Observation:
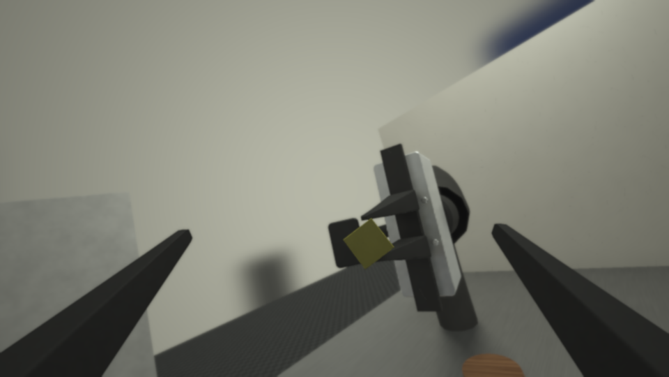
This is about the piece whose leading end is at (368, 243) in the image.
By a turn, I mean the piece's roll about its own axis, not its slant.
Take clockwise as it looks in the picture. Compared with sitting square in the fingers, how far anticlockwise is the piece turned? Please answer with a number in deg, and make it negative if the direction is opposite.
26
